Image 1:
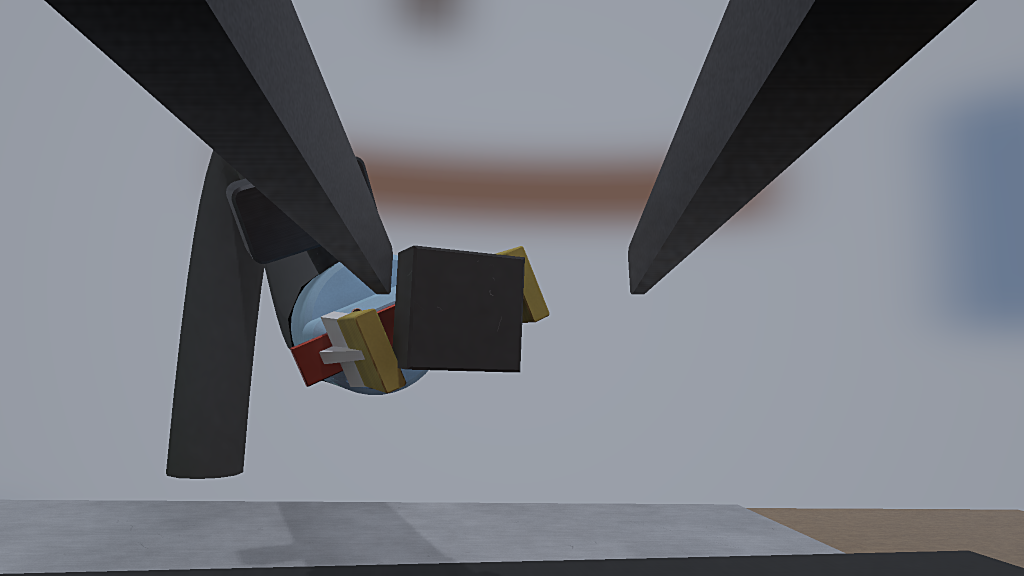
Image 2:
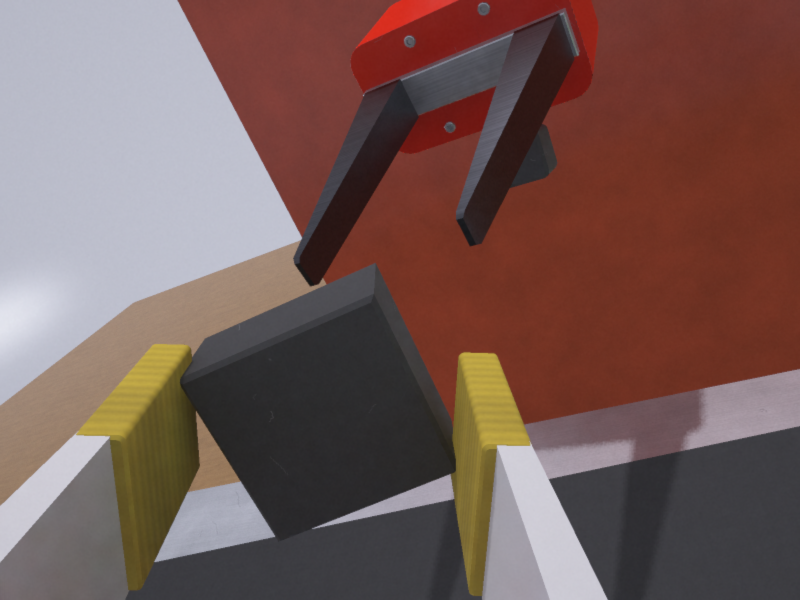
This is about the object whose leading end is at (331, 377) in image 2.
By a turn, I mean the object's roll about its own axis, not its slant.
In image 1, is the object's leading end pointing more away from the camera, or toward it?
Toward

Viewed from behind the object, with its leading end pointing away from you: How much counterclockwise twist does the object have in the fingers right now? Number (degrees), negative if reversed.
27

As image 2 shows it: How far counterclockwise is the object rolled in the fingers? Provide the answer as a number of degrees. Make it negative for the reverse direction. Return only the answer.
27

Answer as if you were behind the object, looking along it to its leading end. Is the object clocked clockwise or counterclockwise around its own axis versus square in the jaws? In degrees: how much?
27° counterclockwise

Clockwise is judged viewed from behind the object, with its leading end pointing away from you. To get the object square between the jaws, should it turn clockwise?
Yes
